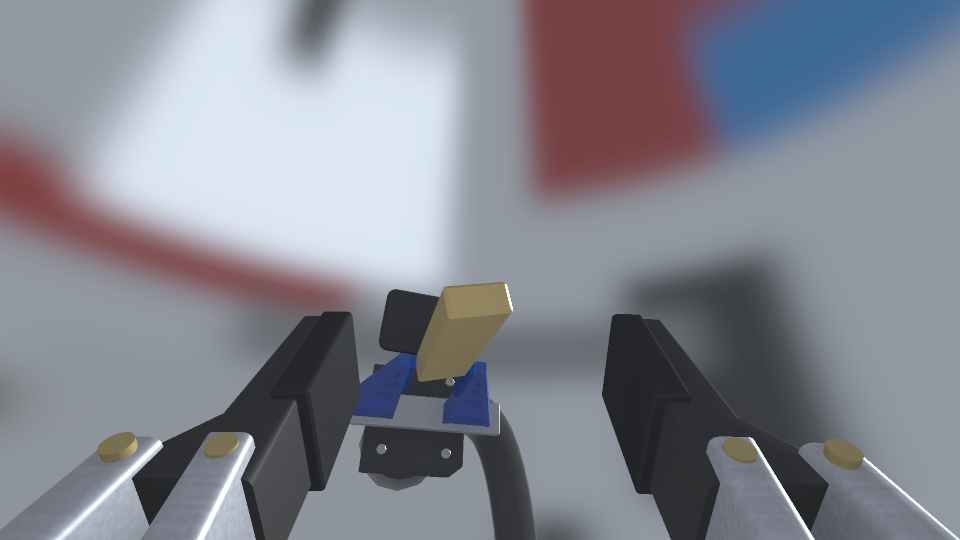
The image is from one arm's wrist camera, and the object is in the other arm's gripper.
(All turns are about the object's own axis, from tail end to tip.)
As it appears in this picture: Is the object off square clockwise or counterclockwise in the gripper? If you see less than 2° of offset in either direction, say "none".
Counterclockwise
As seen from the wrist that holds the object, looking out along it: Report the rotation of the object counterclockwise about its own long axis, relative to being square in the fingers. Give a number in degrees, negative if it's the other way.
-14
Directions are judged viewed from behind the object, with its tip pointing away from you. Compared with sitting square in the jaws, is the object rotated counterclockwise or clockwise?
Clockwise
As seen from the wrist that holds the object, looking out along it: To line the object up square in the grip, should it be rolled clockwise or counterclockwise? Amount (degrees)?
14° counterclockwise
